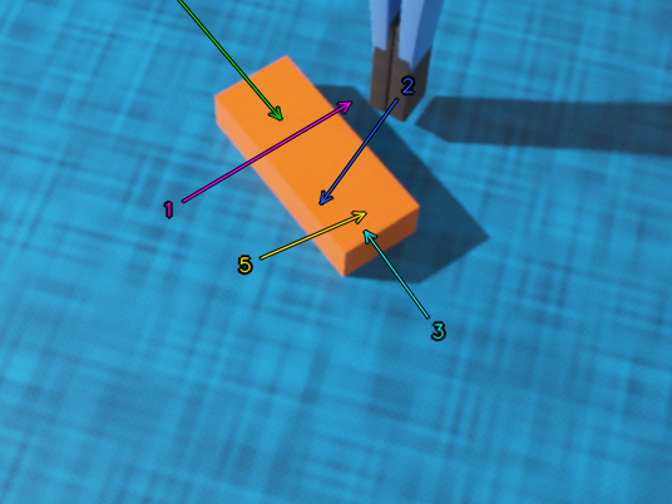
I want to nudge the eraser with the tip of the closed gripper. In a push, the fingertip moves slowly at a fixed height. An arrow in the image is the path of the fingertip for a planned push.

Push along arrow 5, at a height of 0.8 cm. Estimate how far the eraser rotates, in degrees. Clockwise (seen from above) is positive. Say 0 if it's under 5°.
-30

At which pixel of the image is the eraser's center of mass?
(313, 162)

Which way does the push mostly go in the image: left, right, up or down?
right
